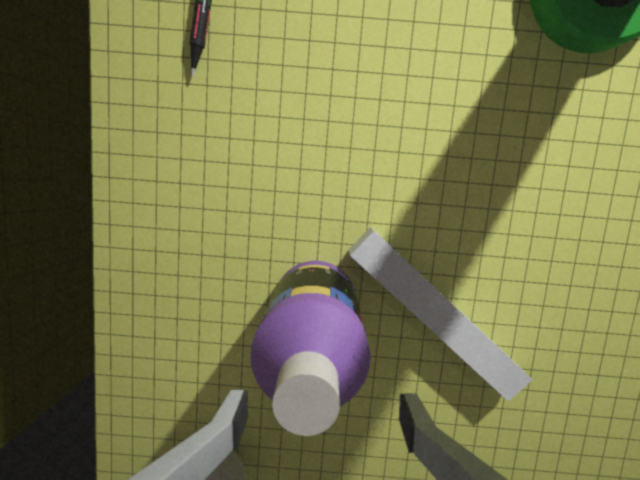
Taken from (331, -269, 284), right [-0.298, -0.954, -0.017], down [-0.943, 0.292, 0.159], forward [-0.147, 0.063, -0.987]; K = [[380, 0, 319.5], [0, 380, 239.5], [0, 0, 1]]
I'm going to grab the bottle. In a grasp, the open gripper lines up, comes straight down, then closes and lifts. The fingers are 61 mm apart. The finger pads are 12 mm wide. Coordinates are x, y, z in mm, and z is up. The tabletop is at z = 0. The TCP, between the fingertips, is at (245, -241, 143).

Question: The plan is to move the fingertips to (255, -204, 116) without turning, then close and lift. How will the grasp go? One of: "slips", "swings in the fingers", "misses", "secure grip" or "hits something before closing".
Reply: hits something before closing

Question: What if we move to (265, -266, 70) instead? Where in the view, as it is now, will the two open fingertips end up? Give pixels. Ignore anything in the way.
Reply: (303, 288) and (408, 289)

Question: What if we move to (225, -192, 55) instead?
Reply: (215, 371) and (308, 372)

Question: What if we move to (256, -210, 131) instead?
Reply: (178, 382) and (317, 385)

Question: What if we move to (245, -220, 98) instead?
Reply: (228, 364) and (344, 366)

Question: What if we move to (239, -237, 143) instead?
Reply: (243, 417) and (393, 420)

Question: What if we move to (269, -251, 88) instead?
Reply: (271, 299) and (385, 301)

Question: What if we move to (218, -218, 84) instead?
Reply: (246, 395) and (352, 397)
